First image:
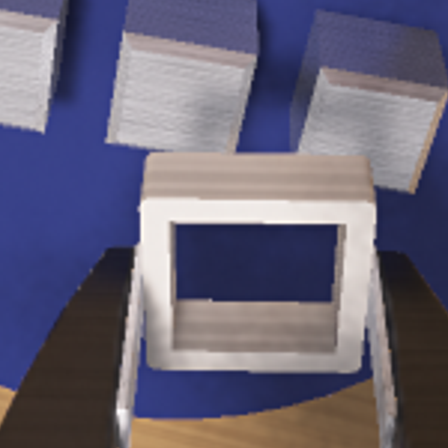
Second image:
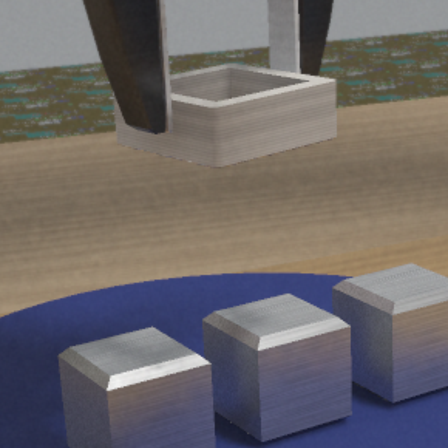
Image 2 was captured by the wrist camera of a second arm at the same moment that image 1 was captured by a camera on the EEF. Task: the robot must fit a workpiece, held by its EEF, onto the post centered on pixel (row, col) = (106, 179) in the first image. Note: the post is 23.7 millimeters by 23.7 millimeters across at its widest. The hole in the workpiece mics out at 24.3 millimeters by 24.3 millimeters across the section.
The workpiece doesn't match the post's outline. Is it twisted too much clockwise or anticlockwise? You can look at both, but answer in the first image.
anticlockwise

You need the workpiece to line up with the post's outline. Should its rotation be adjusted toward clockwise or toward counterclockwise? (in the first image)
It should be adjusted toward clockwise.

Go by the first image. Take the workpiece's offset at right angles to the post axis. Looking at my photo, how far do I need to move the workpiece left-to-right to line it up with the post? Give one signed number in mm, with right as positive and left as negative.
-13.5 mm

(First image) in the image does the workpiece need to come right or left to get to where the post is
left

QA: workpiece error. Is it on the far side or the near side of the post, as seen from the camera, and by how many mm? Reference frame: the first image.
Near side, 3.1 mm

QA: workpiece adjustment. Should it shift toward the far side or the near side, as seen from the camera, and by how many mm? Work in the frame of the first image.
Far side, 3.1 mm
